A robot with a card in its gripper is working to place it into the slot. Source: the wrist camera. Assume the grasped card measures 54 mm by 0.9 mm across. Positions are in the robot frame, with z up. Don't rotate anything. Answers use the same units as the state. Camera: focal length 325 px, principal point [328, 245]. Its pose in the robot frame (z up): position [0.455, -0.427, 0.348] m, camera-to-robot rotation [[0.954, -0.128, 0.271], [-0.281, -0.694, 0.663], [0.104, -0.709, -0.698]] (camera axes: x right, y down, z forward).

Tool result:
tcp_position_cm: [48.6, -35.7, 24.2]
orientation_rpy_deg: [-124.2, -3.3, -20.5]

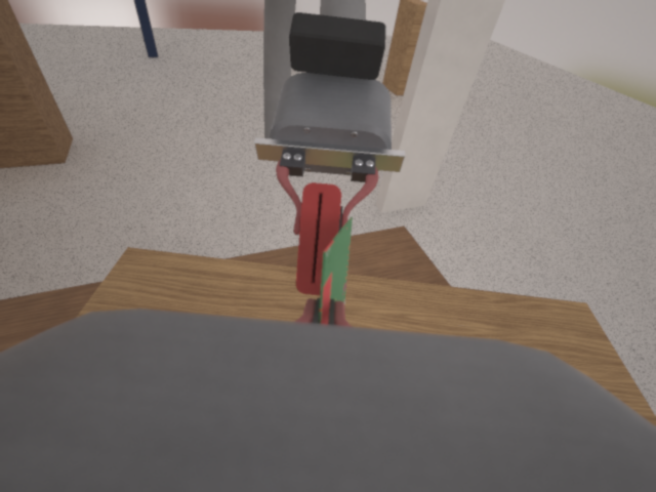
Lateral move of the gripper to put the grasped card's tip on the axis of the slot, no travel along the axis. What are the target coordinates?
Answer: [46.9, -34.4, 25.0]
